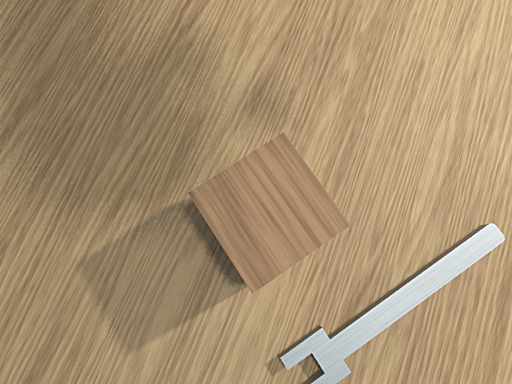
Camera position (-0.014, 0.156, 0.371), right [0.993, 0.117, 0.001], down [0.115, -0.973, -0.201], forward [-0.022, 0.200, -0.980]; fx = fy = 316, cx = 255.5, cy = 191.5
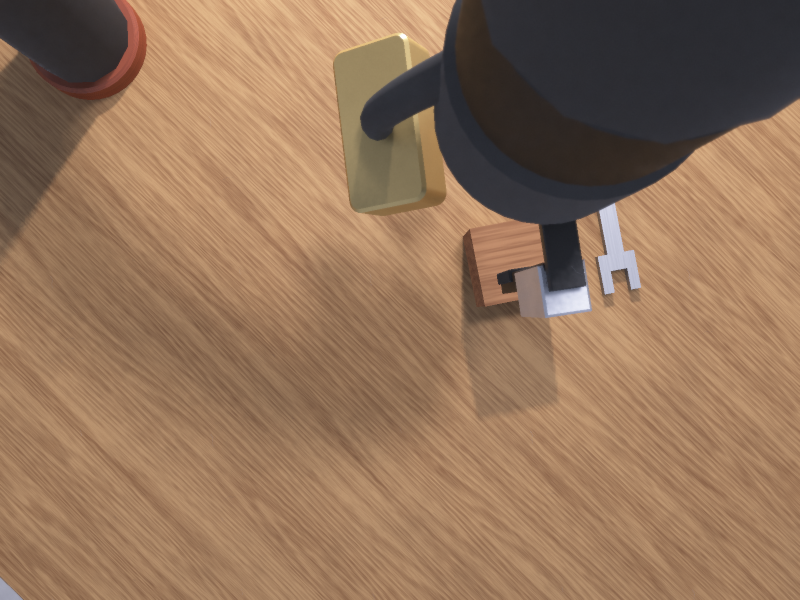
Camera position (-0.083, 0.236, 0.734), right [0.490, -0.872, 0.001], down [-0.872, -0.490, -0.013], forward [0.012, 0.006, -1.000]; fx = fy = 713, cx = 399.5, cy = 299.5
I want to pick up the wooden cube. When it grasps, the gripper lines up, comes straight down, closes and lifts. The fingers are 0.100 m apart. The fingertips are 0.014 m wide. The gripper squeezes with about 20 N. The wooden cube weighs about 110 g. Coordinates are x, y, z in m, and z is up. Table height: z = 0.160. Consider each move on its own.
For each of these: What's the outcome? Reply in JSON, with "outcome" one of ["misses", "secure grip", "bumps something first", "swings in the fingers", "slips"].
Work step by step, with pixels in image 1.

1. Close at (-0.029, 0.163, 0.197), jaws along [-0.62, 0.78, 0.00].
Open fingertips: (183, 166) and (278, 324)
Their height above the table: 0.037 m
Way in: clear.
The fingers overlap it by 0.021 m from their tips.
Width at the pads: 0.057 m
Once gripped, the pads press on it head-on.
Weight: about 110 g
Center of mass: (266, 216), 0.027 m horizontally from the middle of where it's gripped
The pads can hold that.
Answer: {"outcome": "secure grip"}

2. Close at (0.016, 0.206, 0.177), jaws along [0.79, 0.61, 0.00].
Open fingertips: (243, 223) and (376, 143)
Their height above the table: 0.017 m
Way in: a finger hits the wooden cube at (222, 207).
Answer: {"outcome": "bumps something first"}

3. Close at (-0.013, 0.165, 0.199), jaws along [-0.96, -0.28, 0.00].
Open fingertips: (165, 257) and (349, 225)
Their height above the table: 0.039 m
Way in: clear.
The fingers overlap it by 0.018 m from their tips.
Width at the pads: 0.063 m
Once gripped, the pads press on it about 10° from head-on.
Weight: about 110 g
Center of mass: (266, 216), 0.016 m horizontally from the middle of where it's gripped
The pads can hold that.
Answer: {"outcome": "secure grip"}

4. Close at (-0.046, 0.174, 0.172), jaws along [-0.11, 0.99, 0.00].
Open fingertips: (205, 305) and (211, 146)
Their height above the table: 0.012 m
Way in: clear.
The fingers overlap it by 0.045 m from their tips.
They meet a corner or a slope.
That's too steep for friction to hold.
Answer: {"outcome": "slips"}

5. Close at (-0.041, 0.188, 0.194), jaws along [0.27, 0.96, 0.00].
Open fingertips: (175, 279) and (247, 119)
Their height above the table: 0.034 m
Way in: clear.
The fingers overlap it by 0.023 m from their tips.
They meet a corner or a slope.
That's too steep for friction to hold.
Answer: {"outcome": "slips"}
